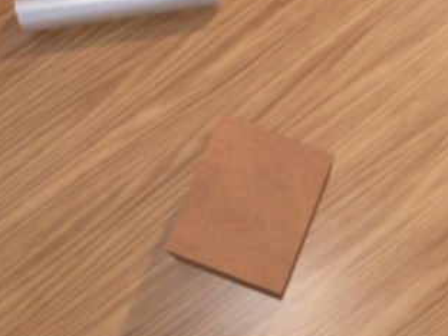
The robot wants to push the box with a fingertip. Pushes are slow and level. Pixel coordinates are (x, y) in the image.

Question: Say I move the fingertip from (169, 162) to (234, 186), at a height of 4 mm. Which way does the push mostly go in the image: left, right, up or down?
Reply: right

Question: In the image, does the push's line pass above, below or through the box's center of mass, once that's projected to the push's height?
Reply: Above it

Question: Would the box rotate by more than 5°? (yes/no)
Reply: yes
